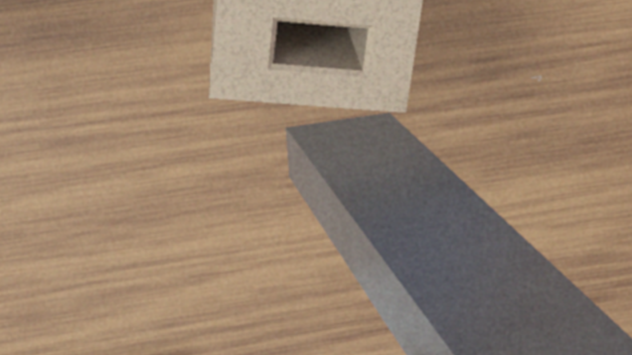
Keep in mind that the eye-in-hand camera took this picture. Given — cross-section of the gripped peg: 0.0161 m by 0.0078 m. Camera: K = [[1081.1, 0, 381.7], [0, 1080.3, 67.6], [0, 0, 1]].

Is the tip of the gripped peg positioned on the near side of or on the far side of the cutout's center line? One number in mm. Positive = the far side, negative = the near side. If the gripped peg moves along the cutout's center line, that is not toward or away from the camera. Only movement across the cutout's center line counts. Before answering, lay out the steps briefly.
Tip at [339, 144], cutout at [320, 47]
Gap along the axis ≈ 35.1 mm
Pushed straight in, it lands at [320, 67]
Its miss has a component of 19.3 px to the far side
Scale that way ≈ 5.25 px/mm
Offset = 19.3 / 5.25 = 3.7 mm
Final answer: 3.7

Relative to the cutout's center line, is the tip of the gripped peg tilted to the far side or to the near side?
Far side

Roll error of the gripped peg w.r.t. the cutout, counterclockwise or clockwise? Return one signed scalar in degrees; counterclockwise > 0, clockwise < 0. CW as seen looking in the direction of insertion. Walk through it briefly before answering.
Across its tip, its midline runs from [287, 152] to [390, 136]
Matched to the cutout, that would run from [287, 144] to [390, 144]
So it's rolled about 9° counterclockwise
Final answer: 9

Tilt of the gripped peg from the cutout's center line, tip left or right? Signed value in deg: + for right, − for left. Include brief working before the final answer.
Tip at [339, 144]
50 mm back along its center line: [465, 292]
If it were straight, that would be at [385, 329]
The difference has a component of 87.3 px right
At about 9.32 px/mm, that's 87.3 / 9.32 = 9.4 mm
Its rear end leans asin(9.4 / 50) = 11° that way, so its tip points left
Final answer: -11
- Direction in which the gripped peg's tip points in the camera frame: [-0.31, -0.25, 0.92]
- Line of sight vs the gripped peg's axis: 25°
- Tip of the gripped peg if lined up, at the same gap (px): [340, 121]
